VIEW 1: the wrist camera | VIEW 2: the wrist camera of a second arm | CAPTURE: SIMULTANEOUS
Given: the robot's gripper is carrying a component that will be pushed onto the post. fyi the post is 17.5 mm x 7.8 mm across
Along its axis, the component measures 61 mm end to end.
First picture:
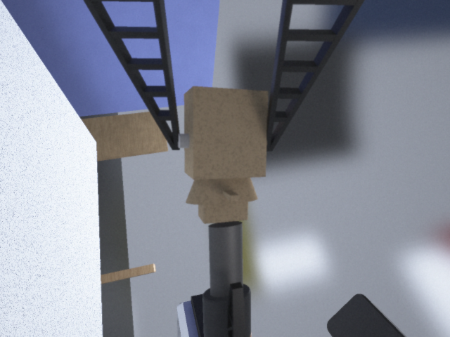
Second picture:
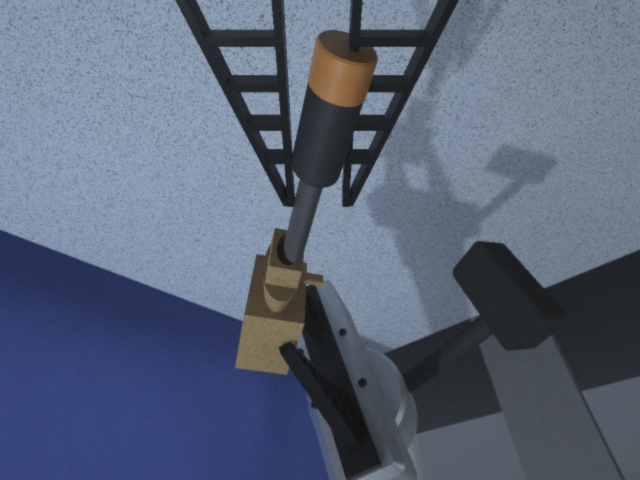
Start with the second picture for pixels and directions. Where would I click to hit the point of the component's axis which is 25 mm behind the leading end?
(277, 290)
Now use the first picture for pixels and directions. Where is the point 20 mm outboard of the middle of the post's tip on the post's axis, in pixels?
(224, 184)
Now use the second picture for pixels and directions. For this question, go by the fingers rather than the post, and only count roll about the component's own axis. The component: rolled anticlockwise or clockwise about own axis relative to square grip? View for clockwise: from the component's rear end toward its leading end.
anticlockwise
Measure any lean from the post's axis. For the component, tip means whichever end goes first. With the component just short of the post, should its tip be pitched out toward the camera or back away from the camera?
Out toward the camera
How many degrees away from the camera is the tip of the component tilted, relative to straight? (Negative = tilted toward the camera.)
2°
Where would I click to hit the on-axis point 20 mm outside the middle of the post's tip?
(285, 280)
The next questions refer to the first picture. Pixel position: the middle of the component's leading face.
(222, 218)
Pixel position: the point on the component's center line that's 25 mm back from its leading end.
(223, 168)
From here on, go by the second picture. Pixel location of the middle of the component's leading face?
(288, 248)
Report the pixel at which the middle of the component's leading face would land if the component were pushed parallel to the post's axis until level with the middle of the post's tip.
(289, 243)
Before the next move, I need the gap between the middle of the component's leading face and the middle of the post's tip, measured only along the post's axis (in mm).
2.7
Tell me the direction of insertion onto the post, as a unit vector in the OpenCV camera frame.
[0.23, -0.71, -0.66]
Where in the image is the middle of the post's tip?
(294, 245)
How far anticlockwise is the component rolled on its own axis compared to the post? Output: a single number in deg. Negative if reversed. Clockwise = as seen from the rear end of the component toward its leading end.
1
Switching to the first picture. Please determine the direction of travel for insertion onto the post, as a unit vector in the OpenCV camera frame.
[0.02, 0.99, 0.14]
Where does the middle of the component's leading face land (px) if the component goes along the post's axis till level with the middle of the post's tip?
(222, 223)
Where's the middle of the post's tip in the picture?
(225, 224)
